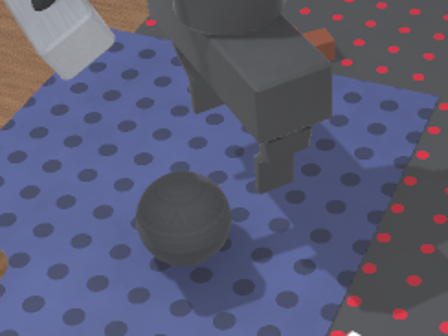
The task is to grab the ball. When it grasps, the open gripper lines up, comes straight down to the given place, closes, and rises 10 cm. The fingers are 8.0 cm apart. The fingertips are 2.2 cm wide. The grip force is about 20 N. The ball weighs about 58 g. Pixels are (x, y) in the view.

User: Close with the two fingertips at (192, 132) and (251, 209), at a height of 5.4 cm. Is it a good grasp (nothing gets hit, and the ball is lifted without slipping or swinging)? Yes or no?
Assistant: No
